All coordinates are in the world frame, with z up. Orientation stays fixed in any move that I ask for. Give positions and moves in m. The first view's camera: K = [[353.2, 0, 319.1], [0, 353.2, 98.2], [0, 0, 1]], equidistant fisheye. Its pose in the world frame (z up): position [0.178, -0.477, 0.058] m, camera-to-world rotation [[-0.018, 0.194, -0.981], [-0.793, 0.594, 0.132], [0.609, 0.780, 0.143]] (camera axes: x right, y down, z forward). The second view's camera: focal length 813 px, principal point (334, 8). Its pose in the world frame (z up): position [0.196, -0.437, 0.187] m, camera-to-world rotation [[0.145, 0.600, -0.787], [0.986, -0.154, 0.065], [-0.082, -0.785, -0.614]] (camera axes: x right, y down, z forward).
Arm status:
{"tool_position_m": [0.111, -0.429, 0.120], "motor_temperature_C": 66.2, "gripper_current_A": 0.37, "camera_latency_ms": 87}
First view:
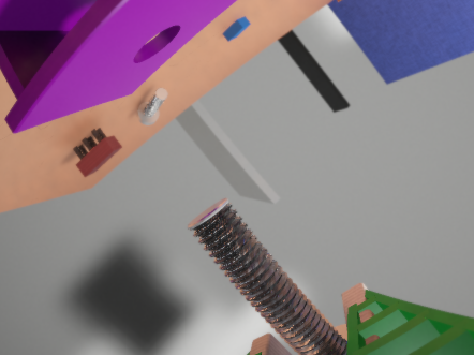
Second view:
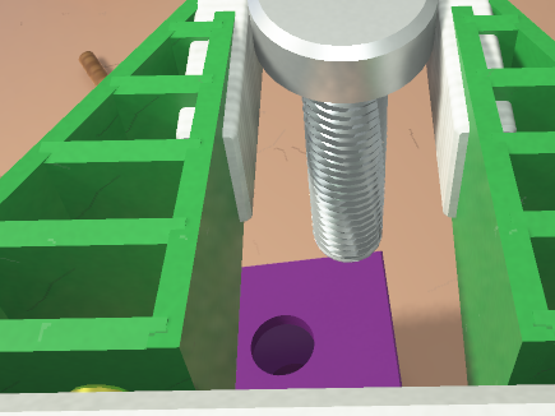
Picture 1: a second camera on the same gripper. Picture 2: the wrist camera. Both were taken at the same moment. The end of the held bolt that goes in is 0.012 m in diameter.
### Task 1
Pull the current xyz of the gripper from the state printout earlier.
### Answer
[0.111, -0.429, 0.120]

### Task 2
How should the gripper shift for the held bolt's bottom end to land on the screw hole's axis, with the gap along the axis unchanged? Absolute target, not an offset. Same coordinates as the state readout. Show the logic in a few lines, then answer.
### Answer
Now at [0.111, -0.429, 0.120]
Move by [-0.003, -0.015, 0.000]
x: 0.111 - 0.003 = 0.108
y: -0.429 - 0.015 = -0.444
z: 0.120 + 0.000 = 0.120
Answer: [0.108, -0.444, 0.120]

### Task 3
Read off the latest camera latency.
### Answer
87 ms

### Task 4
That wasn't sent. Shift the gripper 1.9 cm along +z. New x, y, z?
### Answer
[0.111, -0.429, 0.139]
